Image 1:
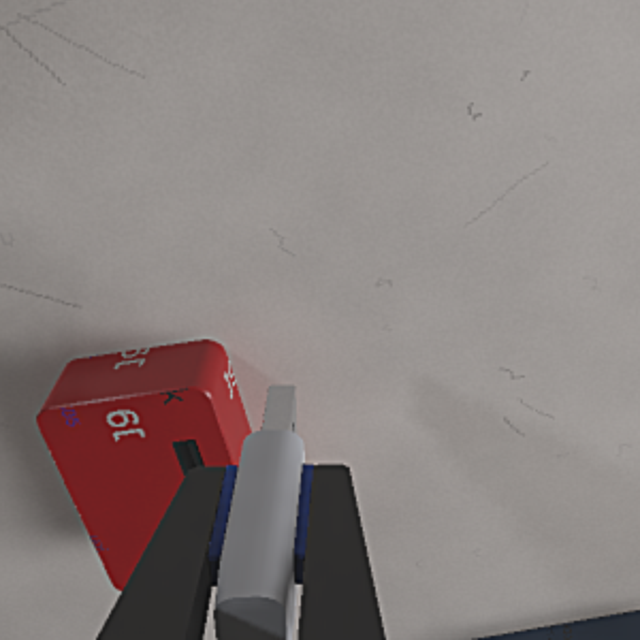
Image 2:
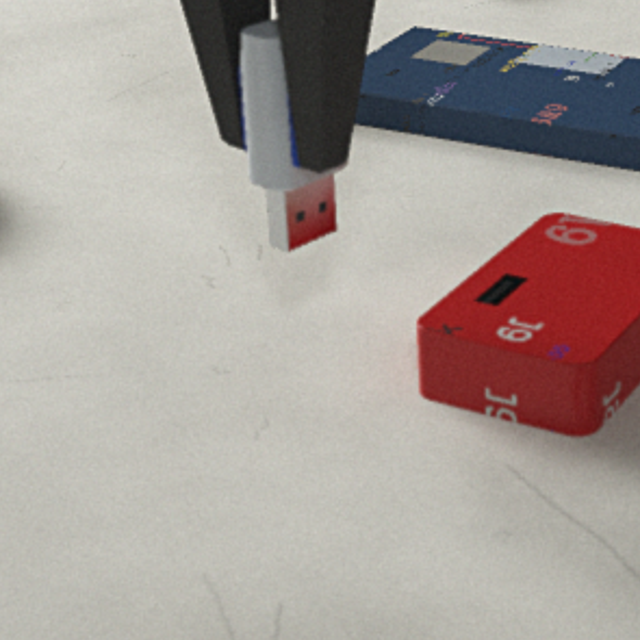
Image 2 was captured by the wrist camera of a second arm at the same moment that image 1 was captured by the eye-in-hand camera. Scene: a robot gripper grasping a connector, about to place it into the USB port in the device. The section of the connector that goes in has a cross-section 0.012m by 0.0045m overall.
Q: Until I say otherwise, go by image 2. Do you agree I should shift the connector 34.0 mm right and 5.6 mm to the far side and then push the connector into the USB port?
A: Not yet. Twist the connector 11° counterclockwise, as seen from its back end. Then make that move, and slide it straight in.
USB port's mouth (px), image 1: (191, 463)
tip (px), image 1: (283, 411)
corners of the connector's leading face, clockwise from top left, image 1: (268, 384), (295, 384), (297, 436), (271, 436)
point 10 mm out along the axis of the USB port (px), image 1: (179, 505)
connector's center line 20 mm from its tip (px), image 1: (269, 513)
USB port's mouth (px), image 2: (501, 289)
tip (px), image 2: (303, 239)
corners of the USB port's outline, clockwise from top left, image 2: (473, 301), (505, 273), (529, 278), (497, 306)
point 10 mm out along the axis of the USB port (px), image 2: (500, 239)
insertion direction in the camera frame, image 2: [-0.02, 0.90, 0.43]
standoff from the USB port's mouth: 14.5 mm
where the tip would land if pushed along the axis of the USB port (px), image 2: (309, 313)
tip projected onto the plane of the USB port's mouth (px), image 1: (292, 355)

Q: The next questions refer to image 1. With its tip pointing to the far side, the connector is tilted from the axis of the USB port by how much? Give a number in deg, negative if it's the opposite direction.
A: -1

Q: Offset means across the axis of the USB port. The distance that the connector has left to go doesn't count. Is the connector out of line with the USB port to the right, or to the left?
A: right

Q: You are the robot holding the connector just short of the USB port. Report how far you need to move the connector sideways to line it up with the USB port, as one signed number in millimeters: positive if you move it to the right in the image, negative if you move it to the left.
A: -14.3 mm

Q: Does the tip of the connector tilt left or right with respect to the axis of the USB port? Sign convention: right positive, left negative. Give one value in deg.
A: -1

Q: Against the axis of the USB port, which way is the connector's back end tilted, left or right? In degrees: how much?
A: 1° right
